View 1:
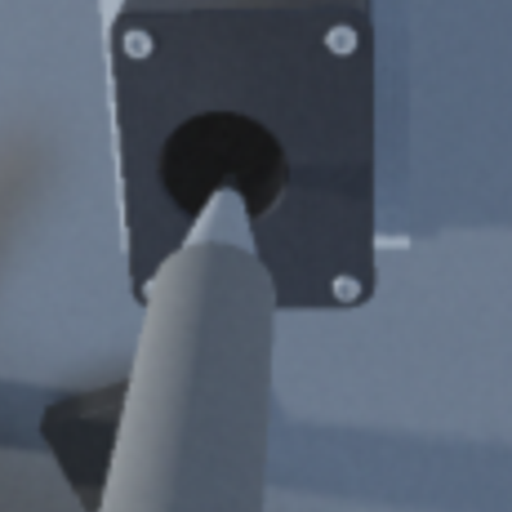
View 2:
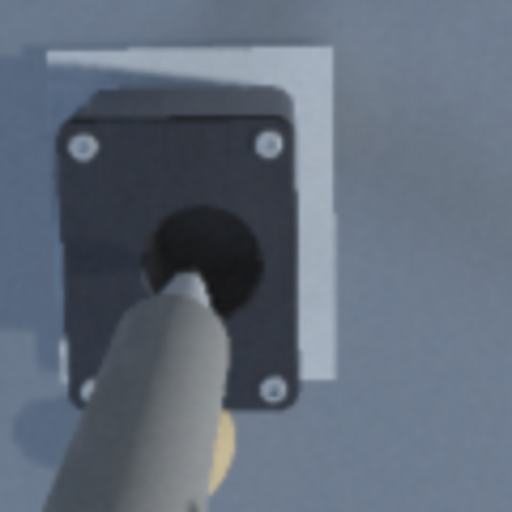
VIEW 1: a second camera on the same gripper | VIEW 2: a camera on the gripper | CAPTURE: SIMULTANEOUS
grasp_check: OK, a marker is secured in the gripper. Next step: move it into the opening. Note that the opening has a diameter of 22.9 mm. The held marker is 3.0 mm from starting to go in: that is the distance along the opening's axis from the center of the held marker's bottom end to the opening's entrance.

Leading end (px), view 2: (192, 270)
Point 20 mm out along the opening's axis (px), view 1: (214, 220)
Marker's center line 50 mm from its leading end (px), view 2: (167, 361)
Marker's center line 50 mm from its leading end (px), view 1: (211, 314)
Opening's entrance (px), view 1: (223, 172)
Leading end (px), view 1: (230, 178)
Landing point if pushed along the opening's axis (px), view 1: (231, 171)
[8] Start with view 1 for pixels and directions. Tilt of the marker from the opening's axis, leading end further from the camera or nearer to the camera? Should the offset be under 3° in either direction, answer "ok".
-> ok
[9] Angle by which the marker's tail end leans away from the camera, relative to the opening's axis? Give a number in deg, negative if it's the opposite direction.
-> -1
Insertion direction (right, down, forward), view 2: [0.02, -0.18, 0.98]
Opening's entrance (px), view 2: (201, 265)
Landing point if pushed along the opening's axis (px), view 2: (193, 265)
